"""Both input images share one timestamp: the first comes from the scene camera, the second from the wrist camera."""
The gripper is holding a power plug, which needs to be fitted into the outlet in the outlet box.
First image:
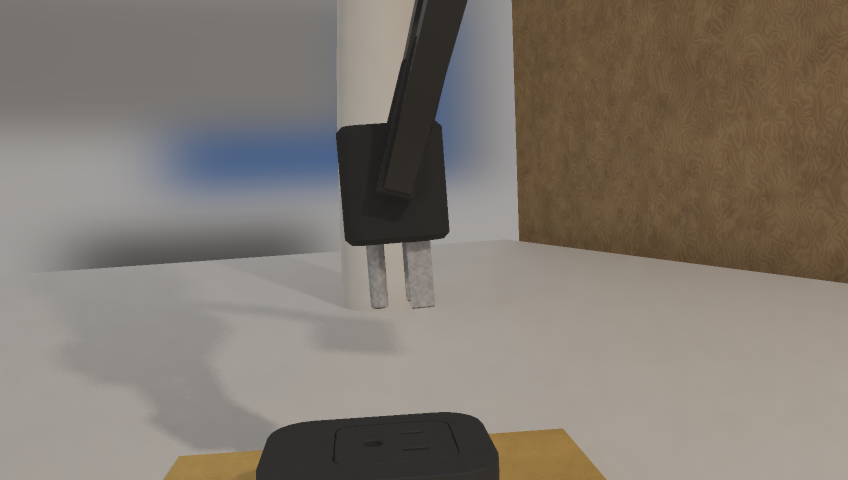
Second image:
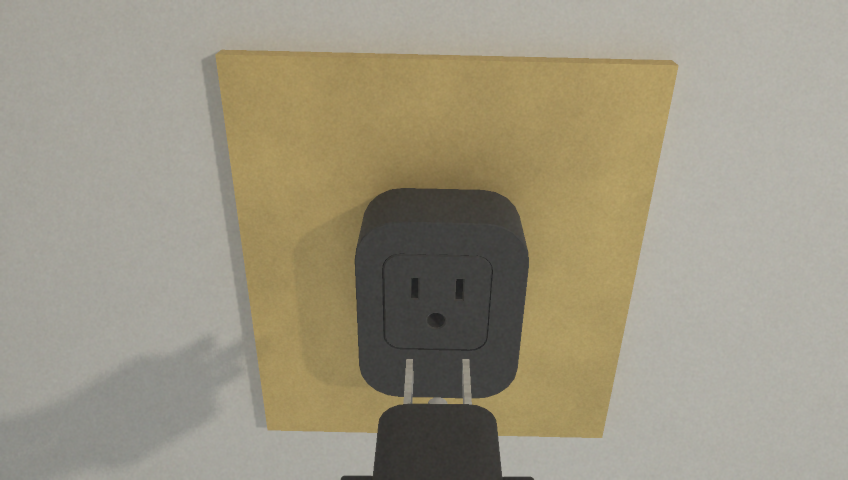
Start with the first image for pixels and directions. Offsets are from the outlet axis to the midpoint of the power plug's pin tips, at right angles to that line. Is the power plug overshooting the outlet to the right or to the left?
right
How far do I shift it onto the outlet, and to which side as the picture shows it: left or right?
4 mm to the left
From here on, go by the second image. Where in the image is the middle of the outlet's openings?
(436, 304)
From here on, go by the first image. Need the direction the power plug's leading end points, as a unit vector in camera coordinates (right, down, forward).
[0.08, 0.99, 0.08]
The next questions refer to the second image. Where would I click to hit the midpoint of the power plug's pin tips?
(437, 384)
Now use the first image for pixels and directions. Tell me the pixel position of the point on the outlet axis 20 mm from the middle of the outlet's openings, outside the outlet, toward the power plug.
(391, 369)
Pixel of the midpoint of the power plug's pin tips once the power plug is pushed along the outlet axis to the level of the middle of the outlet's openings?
(407, 440)
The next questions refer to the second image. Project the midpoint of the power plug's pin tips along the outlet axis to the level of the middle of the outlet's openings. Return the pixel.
(437, 294)
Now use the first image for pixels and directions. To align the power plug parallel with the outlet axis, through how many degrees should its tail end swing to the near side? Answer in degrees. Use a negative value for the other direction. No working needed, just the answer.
0
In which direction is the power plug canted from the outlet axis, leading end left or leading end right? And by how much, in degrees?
2° right
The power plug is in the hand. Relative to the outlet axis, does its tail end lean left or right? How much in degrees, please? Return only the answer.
2° left
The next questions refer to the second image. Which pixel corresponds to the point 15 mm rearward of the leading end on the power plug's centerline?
(437, 435)
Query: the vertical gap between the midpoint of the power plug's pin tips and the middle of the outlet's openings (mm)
38
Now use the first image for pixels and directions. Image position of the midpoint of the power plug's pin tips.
(401, 305)
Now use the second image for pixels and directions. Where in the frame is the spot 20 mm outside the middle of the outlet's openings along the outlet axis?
(436, 348)
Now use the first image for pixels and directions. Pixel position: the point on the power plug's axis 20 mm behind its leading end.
(395, 232)
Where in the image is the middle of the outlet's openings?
(394, 441)
